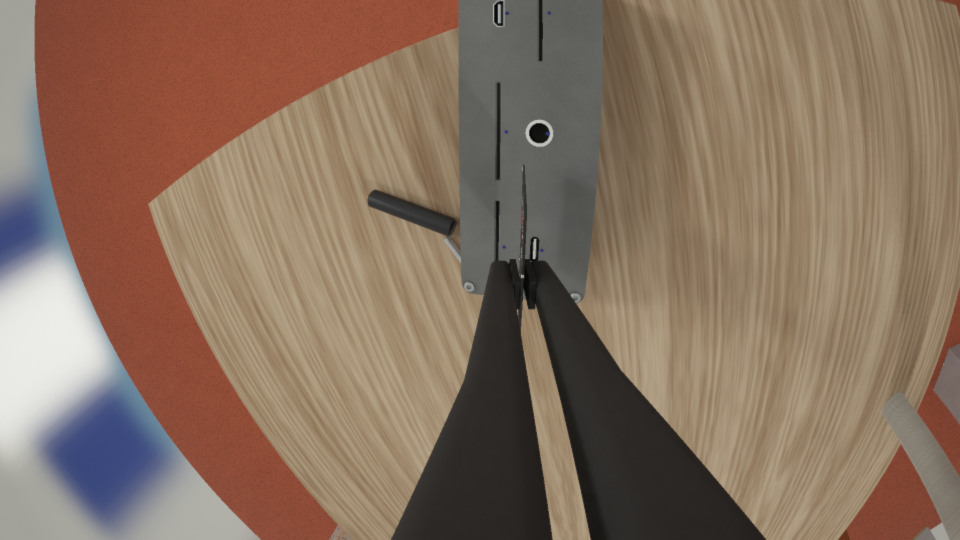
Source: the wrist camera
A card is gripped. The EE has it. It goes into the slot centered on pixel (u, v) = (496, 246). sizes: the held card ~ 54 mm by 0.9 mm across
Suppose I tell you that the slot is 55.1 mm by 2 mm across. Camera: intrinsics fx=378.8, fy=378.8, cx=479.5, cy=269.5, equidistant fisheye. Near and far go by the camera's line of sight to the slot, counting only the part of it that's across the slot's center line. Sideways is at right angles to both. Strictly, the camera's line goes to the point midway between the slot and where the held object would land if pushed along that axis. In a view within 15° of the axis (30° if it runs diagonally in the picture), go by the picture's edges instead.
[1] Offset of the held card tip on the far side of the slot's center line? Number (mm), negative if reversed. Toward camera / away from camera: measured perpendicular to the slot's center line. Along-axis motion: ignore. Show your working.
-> Tip at x=522, y=216, slot at x=496, y=246
Gap along the axis ≈ 22.2 mm
Pushed straight in, it lands at x=527, y=206
Its miss has a component of 49.8 px to the near side
Scale that way ≈ 1.62 px/mm
Offset = 49.8 / 1.62 = 30.7 mm
Answer: -30.7

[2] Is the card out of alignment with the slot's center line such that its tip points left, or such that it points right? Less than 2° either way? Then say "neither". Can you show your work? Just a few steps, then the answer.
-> Tip at x=522, y=216
50 mm back along its center line: x=521, y=253
If it were straight, that would be at x=505, y=250
The difference has a component of 15.8 px right
At about 2.57 px/mm, that's 15.8 / 2.57 = 6.1 mm
Its tail end leans asin(6.1 / 50) = 7° that way, so its tip points left
Answer: left
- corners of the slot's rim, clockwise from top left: x=495, y=202, x=499, y=202, x=497, y=287, x=494, y=286
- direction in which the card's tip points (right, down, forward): [0.10, -0.42, 0.90]
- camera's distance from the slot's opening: 22.6 cm
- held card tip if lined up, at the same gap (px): x=489, y=260
